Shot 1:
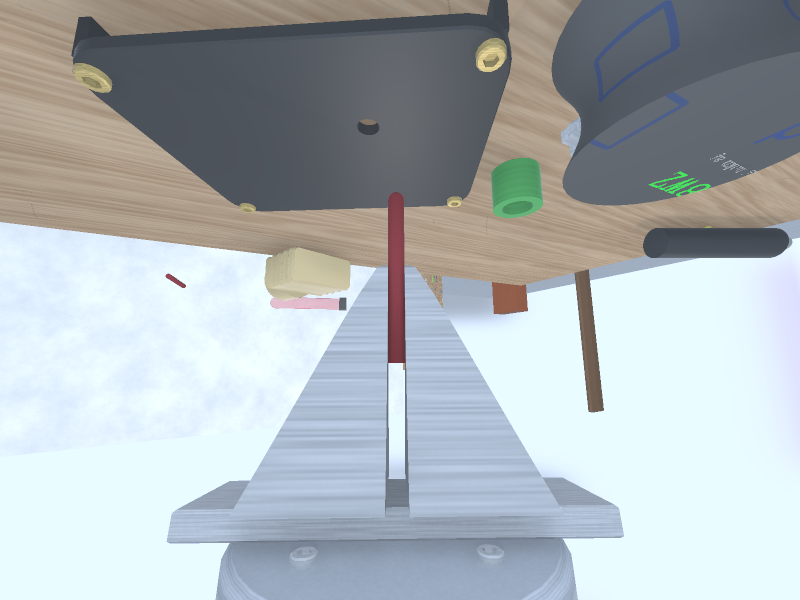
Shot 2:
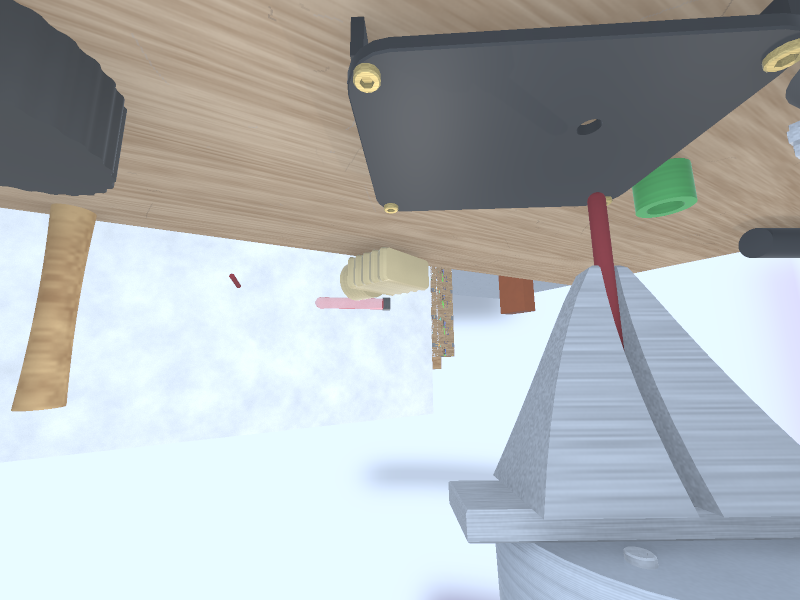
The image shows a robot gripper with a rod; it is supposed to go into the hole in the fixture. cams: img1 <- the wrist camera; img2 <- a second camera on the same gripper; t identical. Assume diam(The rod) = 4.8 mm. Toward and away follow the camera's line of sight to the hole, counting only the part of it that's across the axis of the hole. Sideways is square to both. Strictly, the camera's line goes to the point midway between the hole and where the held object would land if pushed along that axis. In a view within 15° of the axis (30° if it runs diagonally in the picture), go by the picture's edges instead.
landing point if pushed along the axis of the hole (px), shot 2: (590, 153)
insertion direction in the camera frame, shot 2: [-0.01, -0.99, 0.16]
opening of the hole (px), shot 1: (368, 127)
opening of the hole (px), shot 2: (589, 127)
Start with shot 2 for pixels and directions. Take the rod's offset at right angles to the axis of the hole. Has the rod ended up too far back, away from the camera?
Yes
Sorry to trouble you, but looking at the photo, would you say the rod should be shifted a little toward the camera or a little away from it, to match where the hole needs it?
toward
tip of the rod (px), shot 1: (396, 193)
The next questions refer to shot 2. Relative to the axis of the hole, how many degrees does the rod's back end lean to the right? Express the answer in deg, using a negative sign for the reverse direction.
0
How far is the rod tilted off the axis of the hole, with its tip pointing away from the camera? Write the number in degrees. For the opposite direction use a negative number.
0
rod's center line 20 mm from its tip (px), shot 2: (602, 256)
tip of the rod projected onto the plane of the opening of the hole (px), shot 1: (395, 153)
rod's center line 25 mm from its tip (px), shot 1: (396, 272)
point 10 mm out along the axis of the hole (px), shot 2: (592, 160)
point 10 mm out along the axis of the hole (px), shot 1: (367, 160)
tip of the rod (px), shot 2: (595, 193)
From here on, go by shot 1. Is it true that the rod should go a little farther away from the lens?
No
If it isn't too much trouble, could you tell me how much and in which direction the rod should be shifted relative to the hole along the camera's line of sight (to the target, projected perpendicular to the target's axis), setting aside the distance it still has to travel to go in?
10.9 mm toward the camera
